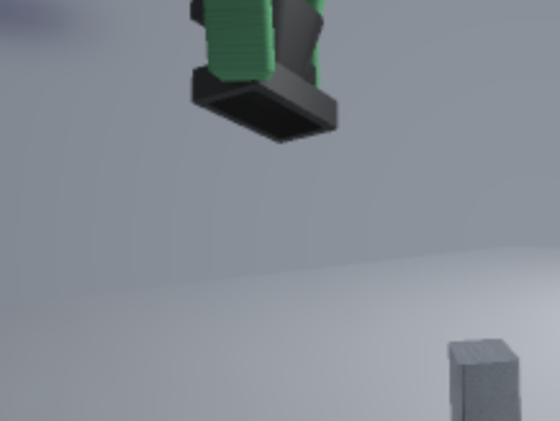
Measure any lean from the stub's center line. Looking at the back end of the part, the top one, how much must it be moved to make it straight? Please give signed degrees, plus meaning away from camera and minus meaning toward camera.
-17°
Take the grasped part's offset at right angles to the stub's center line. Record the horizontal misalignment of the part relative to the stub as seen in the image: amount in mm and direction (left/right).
51.9 mm left
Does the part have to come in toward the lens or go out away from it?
in
